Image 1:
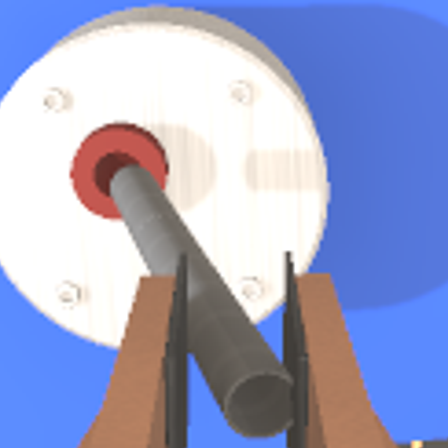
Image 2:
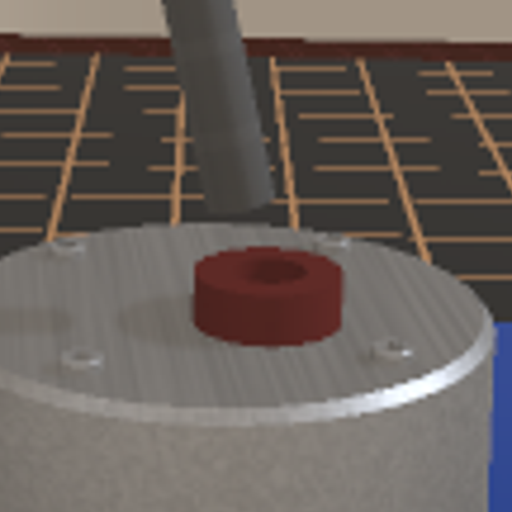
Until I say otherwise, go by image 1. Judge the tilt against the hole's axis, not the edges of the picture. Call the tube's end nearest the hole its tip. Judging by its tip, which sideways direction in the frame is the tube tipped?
Left
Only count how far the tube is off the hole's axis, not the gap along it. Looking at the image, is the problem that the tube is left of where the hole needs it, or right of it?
It's right of it.
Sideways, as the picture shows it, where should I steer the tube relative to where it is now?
Further left
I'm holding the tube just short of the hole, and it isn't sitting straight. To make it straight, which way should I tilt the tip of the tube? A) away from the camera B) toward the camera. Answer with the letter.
B
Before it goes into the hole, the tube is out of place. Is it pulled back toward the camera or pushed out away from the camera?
Pulled back
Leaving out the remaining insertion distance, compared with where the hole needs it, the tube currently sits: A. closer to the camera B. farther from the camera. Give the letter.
A
